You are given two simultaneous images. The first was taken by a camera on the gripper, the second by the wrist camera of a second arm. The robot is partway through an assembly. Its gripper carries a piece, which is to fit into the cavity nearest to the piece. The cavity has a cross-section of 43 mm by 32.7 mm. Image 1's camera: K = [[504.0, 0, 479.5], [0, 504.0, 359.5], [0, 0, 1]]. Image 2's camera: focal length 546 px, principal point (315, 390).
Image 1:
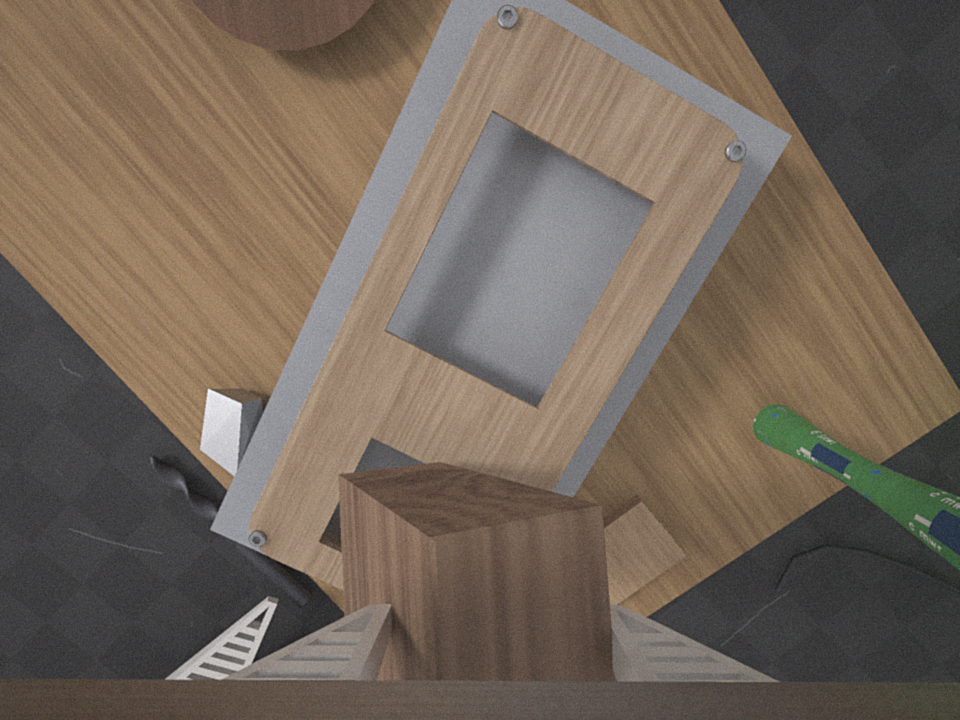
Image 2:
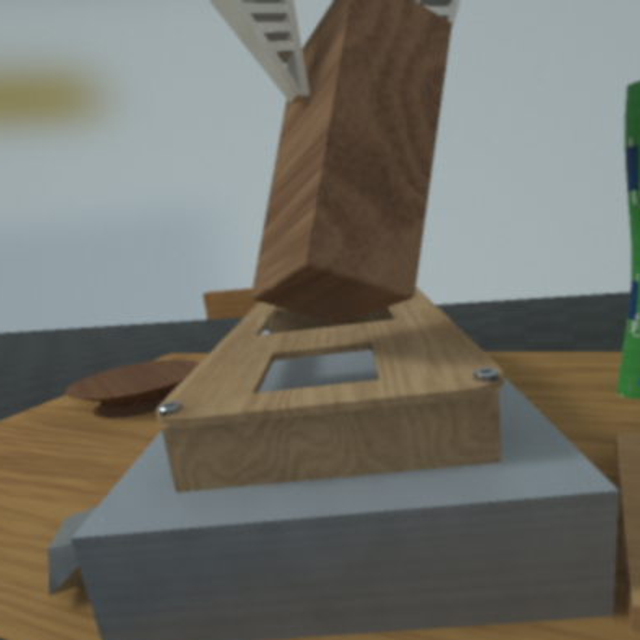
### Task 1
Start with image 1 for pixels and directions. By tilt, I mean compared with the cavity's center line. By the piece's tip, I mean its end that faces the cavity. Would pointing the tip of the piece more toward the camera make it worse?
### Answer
No
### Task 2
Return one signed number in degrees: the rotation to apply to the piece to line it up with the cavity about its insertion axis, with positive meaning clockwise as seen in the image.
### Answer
27.8
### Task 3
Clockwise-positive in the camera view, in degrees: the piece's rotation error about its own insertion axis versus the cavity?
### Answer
-27.8°
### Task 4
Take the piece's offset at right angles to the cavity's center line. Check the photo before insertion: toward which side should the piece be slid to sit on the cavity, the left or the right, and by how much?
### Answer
The left, 4.6 mm
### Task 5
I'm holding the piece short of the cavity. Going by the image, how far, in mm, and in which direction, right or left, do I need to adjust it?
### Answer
4.6 mm, left
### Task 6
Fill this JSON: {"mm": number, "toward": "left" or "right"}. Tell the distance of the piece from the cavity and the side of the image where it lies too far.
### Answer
{"mm": 4.6, "toward": "right"}
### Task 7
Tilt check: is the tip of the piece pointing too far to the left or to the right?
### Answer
left
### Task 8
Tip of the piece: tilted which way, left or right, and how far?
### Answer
18.1° to the left
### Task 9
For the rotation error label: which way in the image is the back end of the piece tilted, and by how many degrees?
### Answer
Right, 18.1°
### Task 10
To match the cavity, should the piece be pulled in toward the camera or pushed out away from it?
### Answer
Pushed out
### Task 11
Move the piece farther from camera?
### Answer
Yes
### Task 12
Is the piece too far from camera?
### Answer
No
